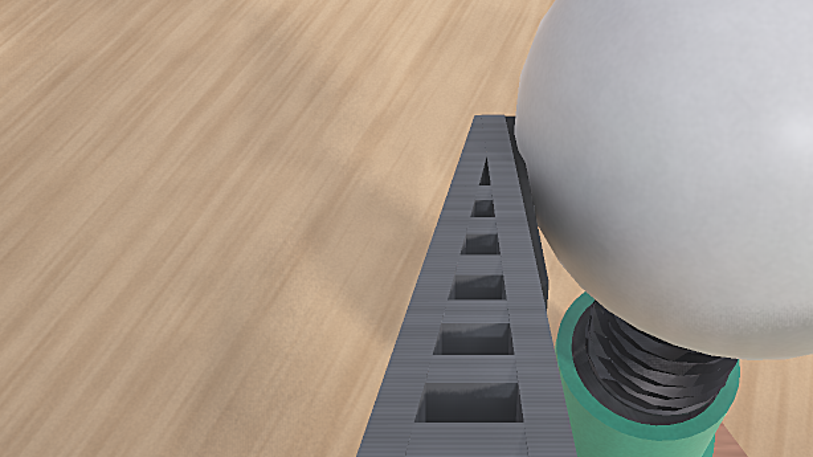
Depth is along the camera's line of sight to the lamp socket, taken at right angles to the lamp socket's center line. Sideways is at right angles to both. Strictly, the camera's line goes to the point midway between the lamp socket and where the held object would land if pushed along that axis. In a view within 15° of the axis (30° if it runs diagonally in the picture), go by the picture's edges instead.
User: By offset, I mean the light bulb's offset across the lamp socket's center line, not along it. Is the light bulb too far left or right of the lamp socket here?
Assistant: right
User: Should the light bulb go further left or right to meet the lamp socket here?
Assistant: left
